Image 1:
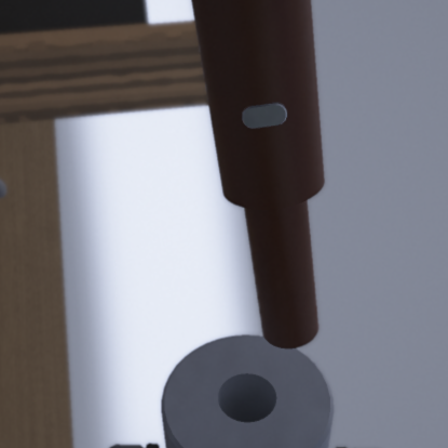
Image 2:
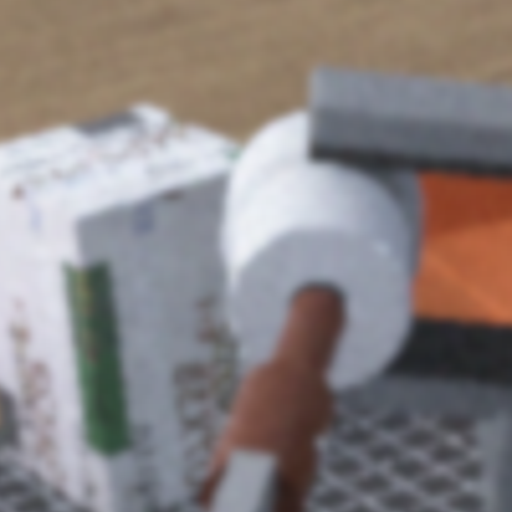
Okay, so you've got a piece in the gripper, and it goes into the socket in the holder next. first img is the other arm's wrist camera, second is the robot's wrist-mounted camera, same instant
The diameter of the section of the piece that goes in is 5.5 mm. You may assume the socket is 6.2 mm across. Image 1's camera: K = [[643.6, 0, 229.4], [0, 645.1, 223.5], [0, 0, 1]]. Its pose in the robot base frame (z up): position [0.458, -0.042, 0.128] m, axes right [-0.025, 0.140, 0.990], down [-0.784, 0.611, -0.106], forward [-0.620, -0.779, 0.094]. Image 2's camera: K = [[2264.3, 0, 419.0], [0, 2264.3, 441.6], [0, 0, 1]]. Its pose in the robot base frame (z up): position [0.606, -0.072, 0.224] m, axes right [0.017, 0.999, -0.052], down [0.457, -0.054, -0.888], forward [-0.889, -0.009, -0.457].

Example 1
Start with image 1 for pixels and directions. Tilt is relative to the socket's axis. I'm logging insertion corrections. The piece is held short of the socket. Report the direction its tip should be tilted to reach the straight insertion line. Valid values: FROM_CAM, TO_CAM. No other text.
FROM_CAM
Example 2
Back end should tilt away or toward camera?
toward
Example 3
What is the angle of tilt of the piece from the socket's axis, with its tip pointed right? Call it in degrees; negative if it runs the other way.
8
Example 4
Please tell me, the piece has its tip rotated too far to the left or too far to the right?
Too far to the right.
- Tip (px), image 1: x=290, y=330
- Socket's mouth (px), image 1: x=247, y=397
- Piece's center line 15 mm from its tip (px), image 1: x=274, y=192
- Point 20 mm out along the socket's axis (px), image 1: x=248, y=253
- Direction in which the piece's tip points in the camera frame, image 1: [0.14, 0.86, 0.49]
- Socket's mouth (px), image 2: x=319, y=309
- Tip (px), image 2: x=320, y=312
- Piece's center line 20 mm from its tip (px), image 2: x=279, y=426
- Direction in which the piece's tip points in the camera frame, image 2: [0.14, -0.54, 0.83]
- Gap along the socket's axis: 10 mm
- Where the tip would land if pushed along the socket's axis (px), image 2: x=322, y=271
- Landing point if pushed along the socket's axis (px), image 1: x=285, y=397
